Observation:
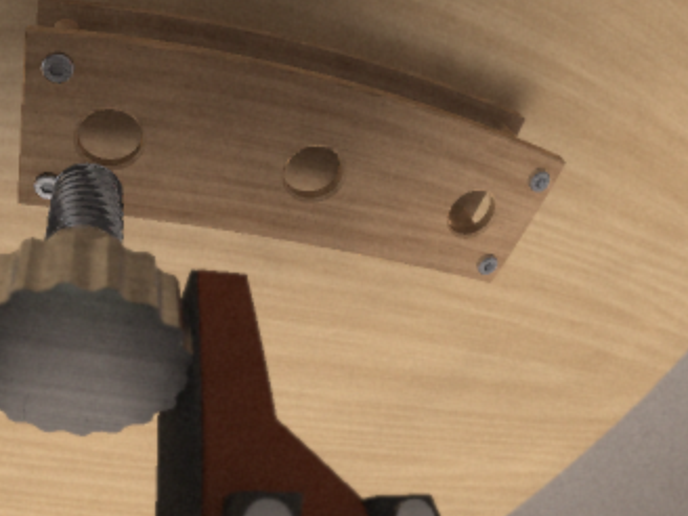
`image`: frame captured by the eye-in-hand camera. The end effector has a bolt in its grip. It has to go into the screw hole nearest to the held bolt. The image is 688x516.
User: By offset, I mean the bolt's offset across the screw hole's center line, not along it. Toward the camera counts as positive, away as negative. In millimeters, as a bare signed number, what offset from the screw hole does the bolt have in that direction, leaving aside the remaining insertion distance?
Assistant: 2.0

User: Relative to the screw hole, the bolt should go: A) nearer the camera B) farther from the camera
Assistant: B

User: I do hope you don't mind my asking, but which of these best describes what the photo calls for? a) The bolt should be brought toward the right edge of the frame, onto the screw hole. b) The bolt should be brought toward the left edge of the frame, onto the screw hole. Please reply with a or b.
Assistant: a

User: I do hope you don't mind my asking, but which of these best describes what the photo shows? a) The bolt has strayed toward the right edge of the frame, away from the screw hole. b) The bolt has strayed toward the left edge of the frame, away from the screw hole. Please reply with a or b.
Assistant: b
